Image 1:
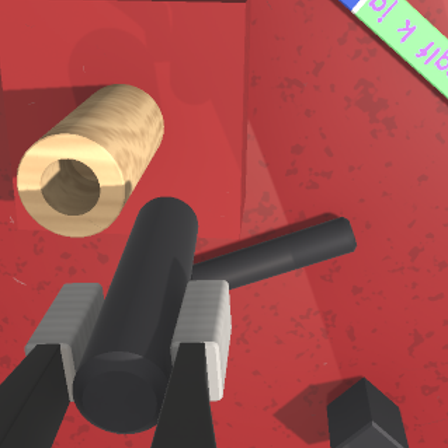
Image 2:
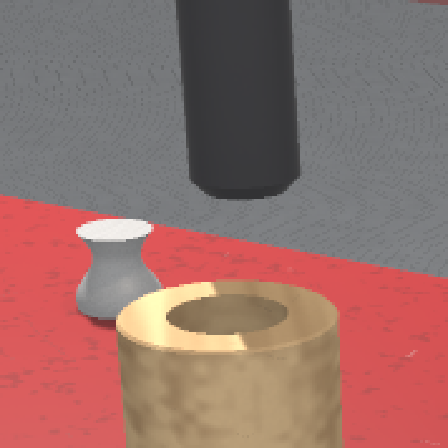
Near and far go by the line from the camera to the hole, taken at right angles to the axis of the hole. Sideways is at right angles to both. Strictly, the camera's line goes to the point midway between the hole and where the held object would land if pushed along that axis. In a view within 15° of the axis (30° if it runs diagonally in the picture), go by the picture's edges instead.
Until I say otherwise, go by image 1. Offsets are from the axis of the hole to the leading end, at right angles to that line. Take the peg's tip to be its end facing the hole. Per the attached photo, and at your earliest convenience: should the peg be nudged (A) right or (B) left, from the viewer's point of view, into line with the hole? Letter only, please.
B
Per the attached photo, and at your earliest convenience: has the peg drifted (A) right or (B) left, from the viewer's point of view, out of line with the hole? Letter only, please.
A
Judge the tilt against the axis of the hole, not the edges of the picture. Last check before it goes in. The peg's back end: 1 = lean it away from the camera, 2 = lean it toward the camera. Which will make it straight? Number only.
1
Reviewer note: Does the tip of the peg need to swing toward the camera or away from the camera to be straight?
The tip needs to swing 2° toward the camera.
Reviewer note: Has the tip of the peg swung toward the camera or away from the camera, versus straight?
The tip has swung 2° away from the camera.
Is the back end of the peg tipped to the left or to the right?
right
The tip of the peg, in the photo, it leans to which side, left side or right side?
left
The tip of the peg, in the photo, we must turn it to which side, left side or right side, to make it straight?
right
